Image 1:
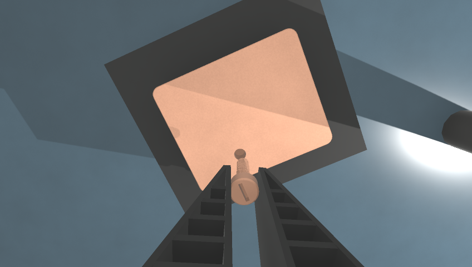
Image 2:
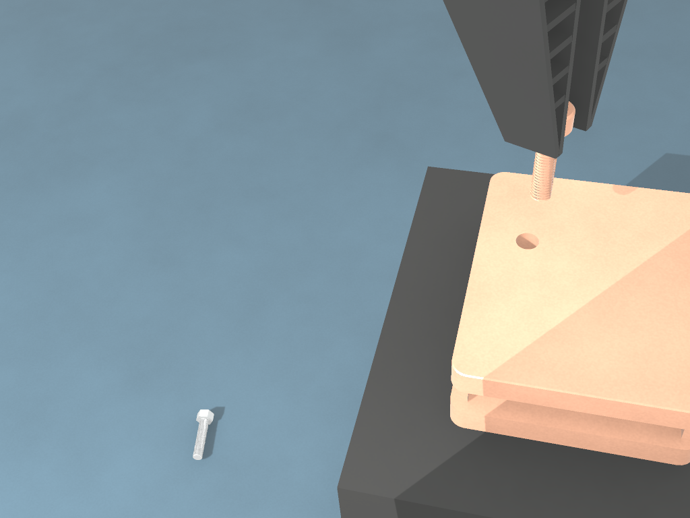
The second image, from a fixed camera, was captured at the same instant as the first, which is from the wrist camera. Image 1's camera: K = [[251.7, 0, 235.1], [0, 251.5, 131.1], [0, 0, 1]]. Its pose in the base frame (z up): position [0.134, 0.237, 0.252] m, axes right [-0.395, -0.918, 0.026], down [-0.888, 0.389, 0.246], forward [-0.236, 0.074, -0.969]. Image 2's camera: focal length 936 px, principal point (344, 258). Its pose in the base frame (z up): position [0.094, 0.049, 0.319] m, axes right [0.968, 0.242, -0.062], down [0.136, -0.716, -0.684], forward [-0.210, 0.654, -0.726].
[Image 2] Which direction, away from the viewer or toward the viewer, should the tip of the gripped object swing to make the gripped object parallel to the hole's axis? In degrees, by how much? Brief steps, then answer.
If it were straight, the gripped object would be seen about 47° from end-on
It's seen about 49° from end-on
Its back end leans 49 - 47 = 2° away from the viewer, so its tip points toward the viewer
=> away, 2°

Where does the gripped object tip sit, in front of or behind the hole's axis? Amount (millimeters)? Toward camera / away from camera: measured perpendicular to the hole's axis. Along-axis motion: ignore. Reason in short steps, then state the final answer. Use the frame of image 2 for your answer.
Image 2: tip at (540, 195), hole at (527, 241)
Image 1: tip at (242, 163), hole at (240, 154)
Let g be the gap along the axis, d the offset away from image 2's camera, and s the offset to the right in image 2
s ≈ 2.1 mm
In image 2 it looks 13.3 mm out along the axis: 0.7 g + 0.71 d = 13.3
In image 1 it looks 0.8 mm across the axis (right is positive): -0.95 d - 0.3 s = 0.8
Solving: g = 20.5 mm, d = -1.5 mm
=> in front, 1.5 mm

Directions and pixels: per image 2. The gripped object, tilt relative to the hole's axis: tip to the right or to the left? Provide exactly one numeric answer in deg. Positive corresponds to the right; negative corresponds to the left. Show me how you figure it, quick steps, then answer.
Tip at (540, 195)
10 mm back along its center line: (544, 167)
If it were straight, that would be at (543, 168)
The difference has a component of 0.7 px to the right
At about 3.7 px/mm, that's 0.7 / 3.7 = 0.2 mm
Its back end leans asin(0.2 / 10) = 1° that way, so its tip points to the left
=> -1
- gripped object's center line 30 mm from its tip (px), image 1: (244, 192)
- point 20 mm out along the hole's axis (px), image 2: (533, 192)
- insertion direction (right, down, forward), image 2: [0.06, 0.68, 0.73]
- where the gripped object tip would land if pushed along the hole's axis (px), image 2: (534, 245)
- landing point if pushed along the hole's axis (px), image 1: (240, 150)
